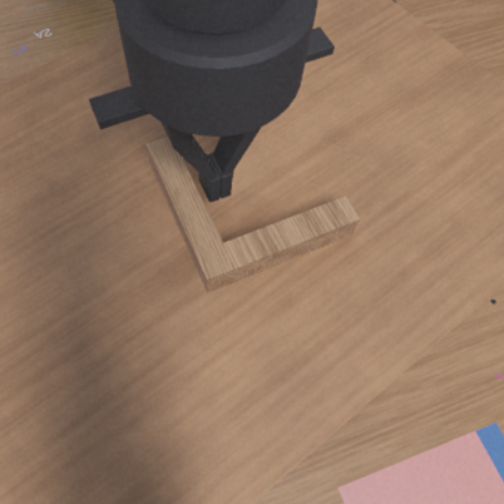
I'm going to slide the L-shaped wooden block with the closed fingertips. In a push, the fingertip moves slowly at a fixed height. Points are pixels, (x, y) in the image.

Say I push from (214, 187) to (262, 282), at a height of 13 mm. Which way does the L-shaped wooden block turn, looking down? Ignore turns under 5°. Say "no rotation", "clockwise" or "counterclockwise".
no rotation
